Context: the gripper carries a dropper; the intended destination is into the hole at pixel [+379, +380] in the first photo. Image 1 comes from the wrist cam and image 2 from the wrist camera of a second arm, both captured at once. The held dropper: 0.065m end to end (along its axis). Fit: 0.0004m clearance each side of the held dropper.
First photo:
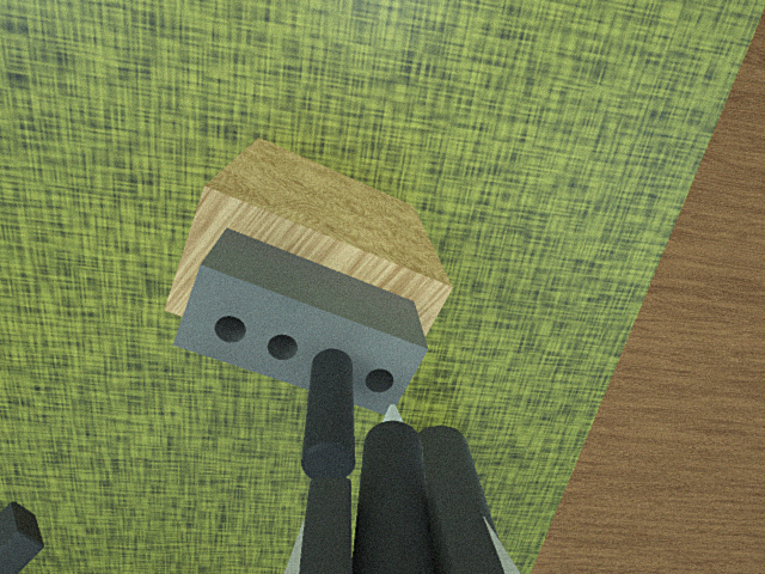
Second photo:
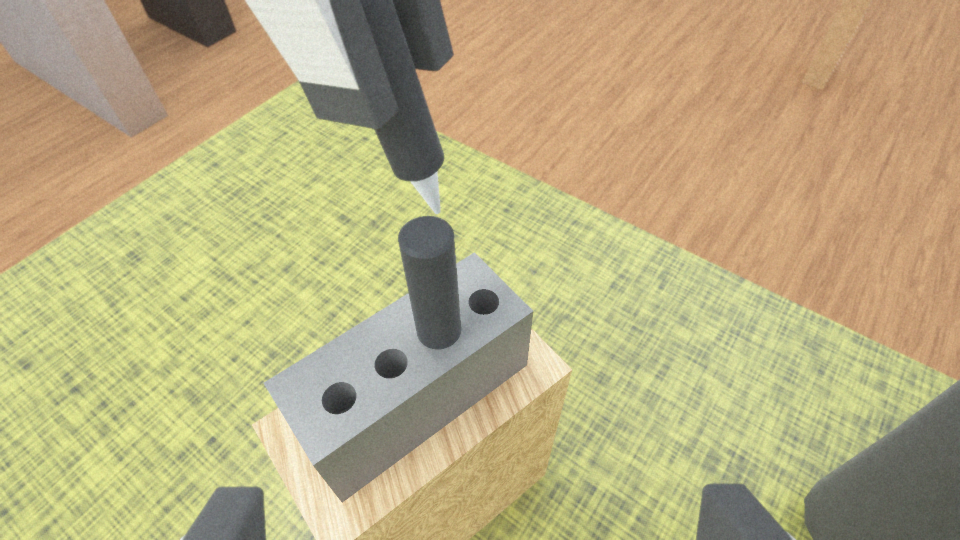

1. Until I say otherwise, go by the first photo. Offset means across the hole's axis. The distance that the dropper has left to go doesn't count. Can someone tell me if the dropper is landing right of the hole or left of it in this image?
It's landing right of it.
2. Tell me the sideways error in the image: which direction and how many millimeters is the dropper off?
Right, 3.1 mm
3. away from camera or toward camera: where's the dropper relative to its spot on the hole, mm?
toward camera, 15.1 mm
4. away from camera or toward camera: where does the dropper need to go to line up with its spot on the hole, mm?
away from camera, 15.1 mm
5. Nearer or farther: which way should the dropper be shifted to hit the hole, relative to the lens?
Farther
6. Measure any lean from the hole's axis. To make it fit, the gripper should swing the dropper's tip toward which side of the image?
Left
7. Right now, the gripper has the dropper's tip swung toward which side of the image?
Right
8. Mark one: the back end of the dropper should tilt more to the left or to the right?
right
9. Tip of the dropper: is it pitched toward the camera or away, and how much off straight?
Away, 10°
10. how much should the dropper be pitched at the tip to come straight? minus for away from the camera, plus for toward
+10°
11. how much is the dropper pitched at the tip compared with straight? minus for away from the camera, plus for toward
-10°
